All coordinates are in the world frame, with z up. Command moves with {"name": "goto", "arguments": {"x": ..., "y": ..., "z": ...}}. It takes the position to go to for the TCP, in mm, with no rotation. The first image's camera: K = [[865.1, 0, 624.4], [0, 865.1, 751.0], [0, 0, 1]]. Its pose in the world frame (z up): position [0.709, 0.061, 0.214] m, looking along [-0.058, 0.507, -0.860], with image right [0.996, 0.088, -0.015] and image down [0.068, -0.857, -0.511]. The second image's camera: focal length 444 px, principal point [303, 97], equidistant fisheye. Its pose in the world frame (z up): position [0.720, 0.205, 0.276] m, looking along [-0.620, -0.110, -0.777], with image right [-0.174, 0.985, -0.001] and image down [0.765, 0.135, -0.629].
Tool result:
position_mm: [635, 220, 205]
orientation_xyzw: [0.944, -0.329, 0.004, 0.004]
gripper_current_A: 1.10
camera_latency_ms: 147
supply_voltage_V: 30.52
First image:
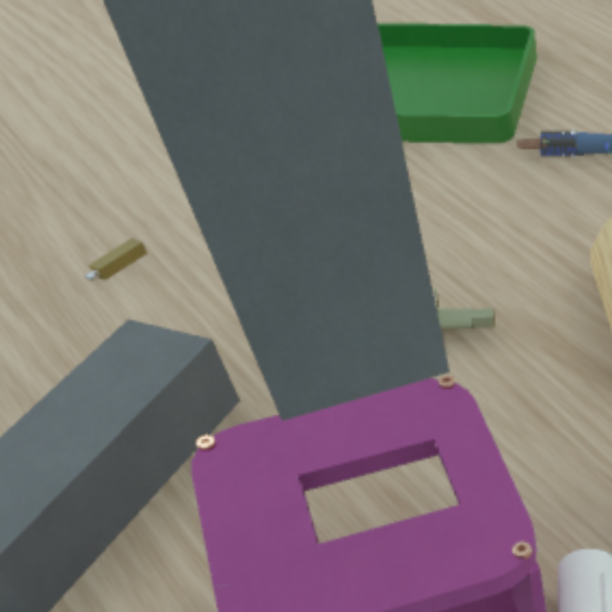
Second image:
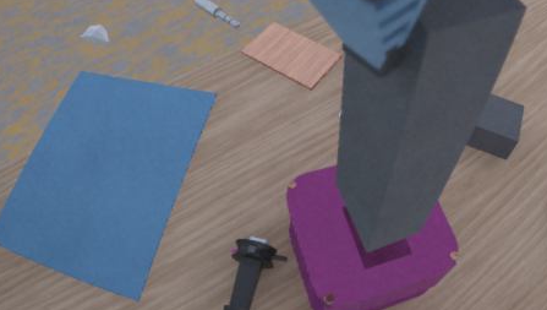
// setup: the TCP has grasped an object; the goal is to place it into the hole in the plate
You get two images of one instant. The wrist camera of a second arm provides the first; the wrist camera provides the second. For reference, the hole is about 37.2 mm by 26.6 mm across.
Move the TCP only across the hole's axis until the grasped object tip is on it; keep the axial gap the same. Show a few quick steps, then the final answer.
Now at [635, 220, 205]
Move by [-6, 5, 0]
x: 635 - 6 = 629
y: 220 + 5 = 225
z: 205 + 0 = 205
=> {"name": "goto", "arguments": {"x": 629, "y": 225, "z": 205}}
